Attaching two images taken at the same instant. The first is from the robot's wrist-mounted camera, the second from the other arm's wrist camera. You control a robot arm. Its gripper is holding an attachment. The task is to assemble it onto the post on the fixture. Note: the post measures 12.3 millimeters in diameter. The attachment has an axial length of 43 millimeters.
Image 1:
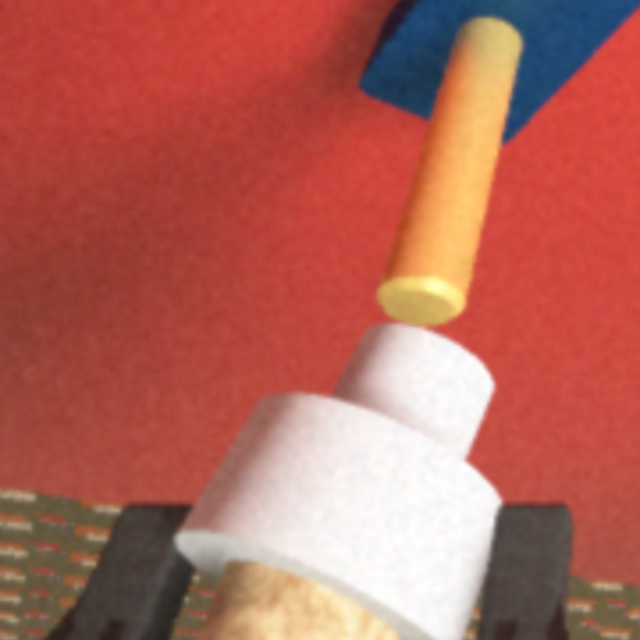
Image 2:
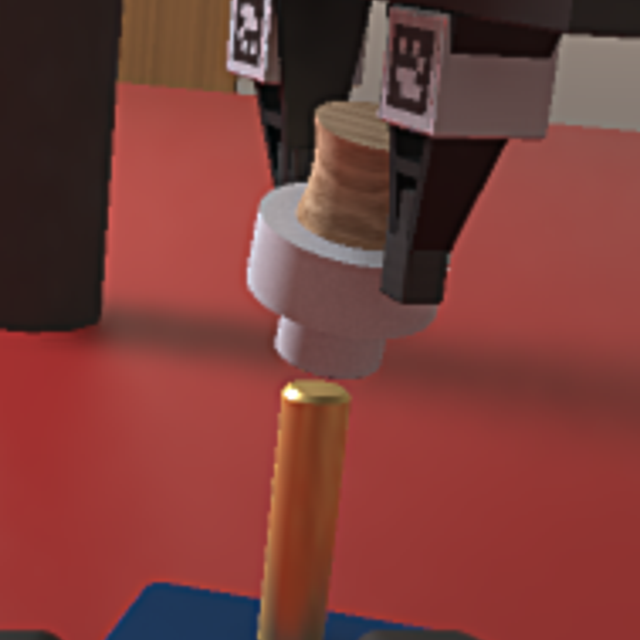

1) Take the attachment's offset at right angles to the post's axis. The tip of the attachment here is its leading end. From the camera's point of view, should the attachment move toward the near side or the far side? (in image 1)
Toward the near side.
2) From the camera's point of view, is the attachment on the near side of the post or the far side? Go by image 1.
The far side.
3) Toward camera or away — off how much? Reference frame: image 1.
1.8 mm away from the camera.
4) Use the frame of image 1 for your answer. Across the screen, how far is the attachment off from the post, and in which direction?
3.1 mm to the right
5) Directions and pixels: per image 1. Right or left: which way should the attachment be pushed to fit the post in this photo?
It should be pushed to the left.
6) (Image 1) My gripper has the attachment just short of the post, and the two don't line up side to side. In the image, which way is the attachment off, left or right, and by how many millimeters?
Right, 3.1 mm
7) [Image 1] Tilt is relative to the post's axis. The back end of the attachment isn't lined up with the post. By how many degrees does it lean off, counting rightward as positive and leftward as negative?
-14°
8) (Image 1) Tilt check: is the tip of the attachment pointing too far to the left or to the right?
right
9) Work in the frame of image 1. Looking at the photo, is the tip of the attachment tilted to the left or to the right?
To the right.
